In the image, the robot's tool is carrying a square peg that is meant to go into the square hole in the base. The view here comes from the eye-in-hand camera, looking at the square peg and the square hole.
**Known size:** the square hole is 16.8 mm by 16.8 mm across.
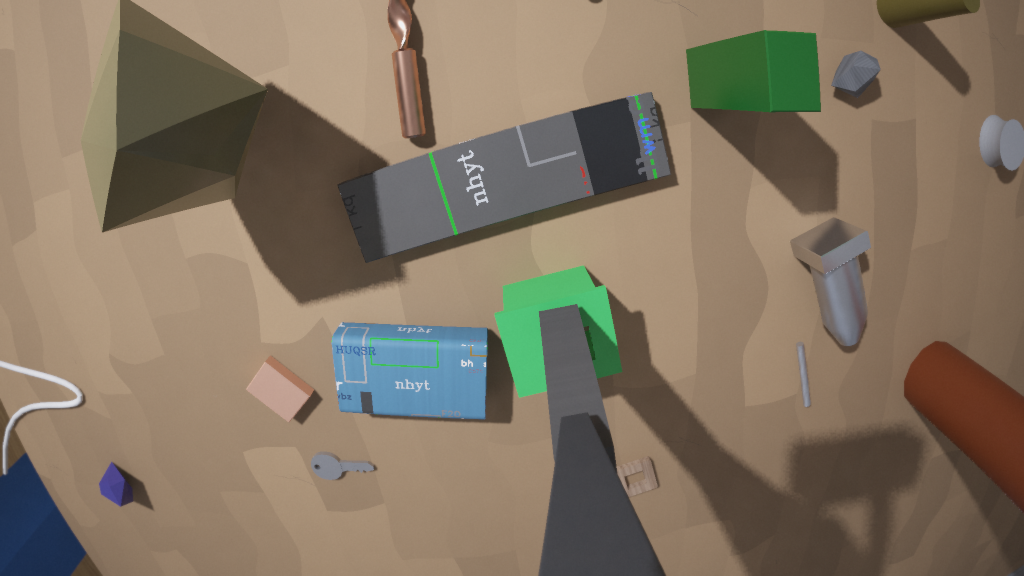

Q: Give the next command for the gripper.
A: Swing the square peg's tail end 2.5° right and 2.8° towards the camera, pivoting on its tip. Turn it 2.5° counterclockwise, as seen from its tail end. Move the square peg 2.3 mm right and 13.5 mm away from the camera. Then push it straight in.

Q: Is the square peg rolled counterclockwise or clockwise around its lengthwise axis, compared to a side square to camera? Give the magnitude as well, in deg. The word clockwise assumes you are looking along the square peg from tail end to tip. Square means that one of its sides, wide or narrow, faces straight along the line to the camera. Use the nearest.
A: Counterclockwise, 0.3°

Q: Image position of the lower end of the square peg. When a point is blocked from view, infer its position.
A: (561, 324)

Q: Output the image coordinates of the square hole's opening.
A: (573, 347)

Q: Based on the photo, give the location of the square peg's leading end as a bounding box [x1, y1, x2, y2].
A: [538, 303, 583, 344]

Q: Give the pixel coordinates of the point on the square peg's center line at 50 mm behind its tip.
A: (573, 392)

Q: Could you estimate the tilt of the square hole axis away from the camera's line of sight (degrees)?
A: 27.3°

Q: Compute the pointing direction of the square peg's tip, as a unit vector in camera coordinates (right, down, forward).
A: [0.00, -0.39, 0.92]

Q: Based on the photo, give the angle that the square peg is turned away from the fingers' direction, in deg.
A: 0.0°

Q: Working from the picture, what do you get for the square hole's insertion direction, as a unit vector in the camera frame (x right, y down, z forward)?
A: [-0.03, -0.33, 0.94]

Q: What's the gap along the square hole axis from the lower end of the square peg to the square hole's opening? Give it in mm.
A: 2.8 mm

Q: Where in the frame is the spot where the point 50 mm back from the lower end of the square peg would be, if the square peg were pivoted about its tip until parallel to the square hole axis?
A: (578, 384)

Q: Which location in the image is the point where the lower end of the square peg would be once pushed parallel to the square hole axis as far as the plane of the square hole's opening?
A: (560, 322)
